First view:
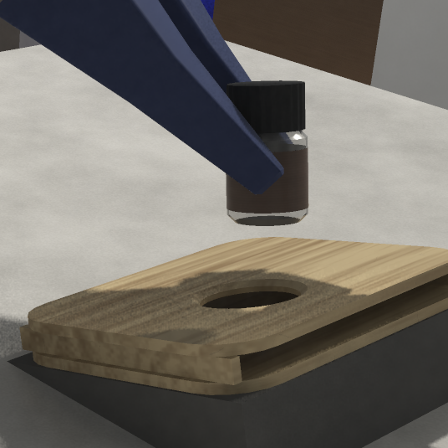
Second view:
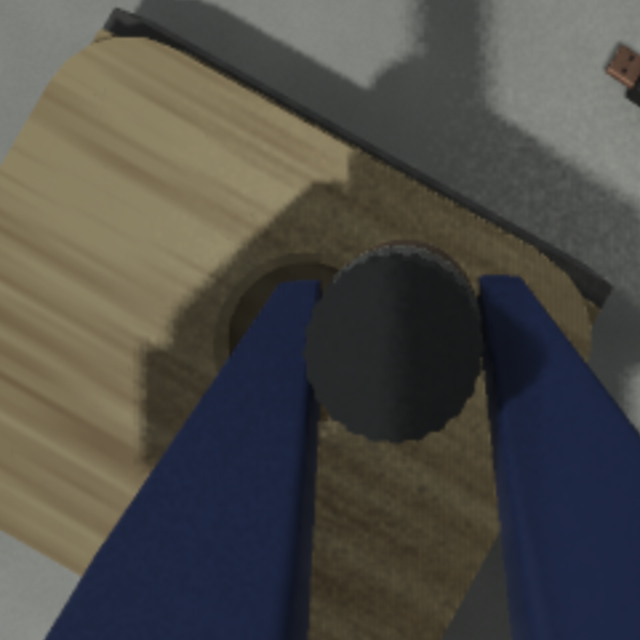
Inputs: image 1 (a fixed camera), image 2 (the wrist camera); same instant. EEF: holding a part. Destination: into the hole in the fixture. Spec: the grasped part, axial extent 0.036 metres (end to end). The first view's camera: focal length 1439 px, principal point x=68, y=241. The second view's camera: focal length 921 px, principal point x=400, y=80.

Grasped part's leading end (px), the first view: x=267, y=220
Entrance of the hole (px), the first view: x=249, y=293
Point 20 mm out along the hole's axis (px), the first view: x=241, y=223
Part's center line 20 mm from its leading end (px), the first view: x=266, y=144
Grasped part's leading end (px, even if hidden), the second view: x=405, y=310
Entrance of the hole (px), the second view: x=305, y=345
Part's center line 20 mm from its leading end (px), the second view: x=399, y=329
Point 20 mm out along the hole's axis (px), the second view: x=292, y=376
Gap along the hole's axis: 23.7 mm
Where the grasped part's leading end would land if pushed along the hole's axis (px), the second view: x=404, y=283
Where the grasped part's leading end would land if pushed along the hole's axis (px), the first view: x=276, y=307
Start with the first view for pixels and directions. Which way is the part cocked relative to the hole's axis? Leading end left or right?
Left
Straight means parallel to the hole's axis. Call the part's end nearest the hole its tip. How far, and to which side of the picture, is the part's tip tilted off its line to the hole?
5° to the left
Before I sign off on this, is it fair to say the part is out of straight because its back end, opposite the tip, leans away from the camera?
Yes
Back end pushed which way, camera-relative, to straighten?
Toward the camera.
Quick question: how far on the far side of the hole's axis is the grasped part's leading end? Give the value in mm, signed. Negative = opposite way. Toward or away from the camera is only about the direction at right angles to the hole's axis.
-19.2
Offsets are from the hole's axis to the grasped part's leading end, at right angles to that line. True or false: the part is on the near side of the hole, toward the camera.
True
